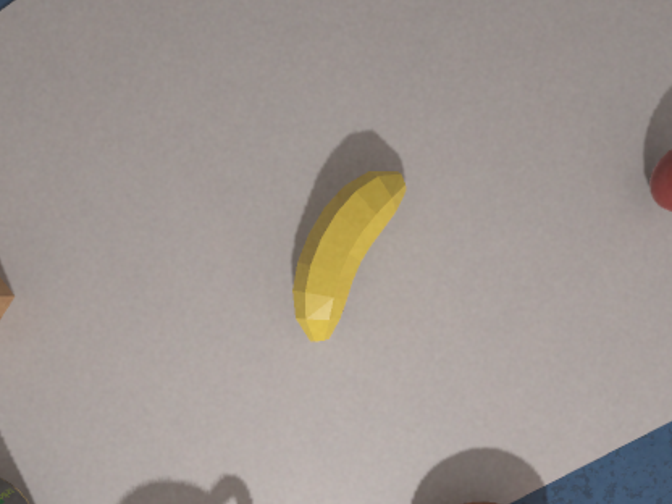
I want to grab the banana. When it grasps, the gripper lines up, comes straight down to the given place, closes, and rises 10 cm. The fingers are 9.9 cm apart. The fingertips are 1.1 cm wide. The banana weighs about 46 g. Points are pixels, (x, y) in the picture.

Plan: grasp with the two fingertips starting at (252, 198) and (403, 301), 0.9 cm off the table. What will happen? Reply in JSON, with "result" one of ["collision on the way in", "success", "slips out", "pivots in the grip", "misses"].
{"result": "success"}
